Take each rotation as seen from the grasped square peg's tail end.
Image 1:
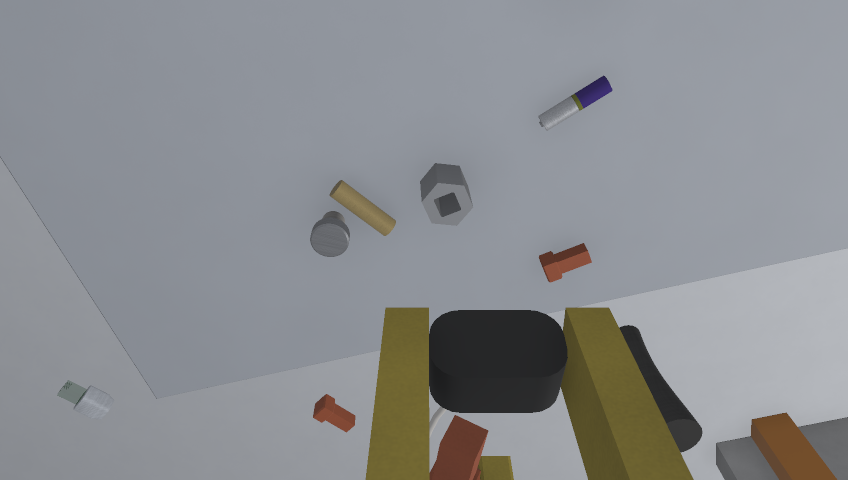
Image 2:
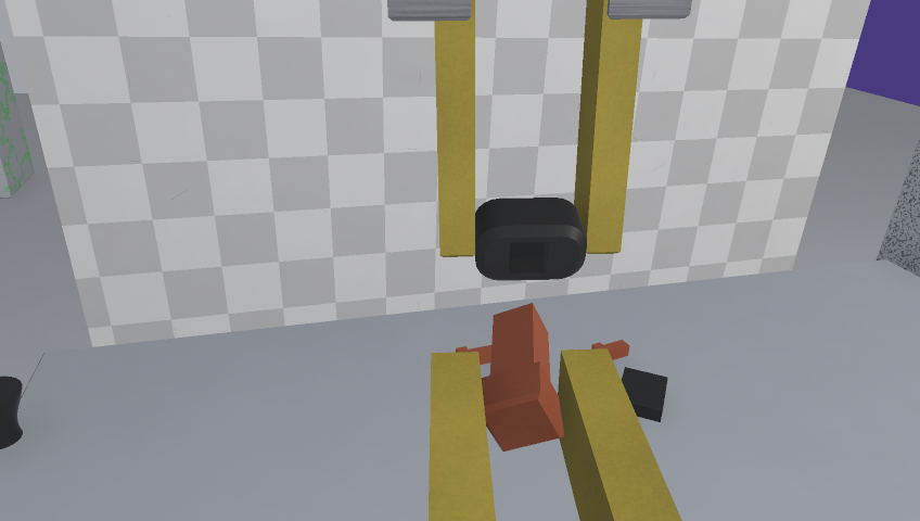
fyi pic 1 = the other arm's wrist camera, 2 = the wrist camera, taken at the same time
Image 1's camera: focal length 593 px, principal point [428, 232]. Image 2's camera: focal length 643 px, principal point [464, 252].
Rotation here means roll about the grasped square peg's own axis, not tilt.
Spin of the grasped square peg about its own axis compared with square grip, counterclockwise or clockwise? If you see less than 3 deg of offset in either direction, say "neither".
Counterclockwise
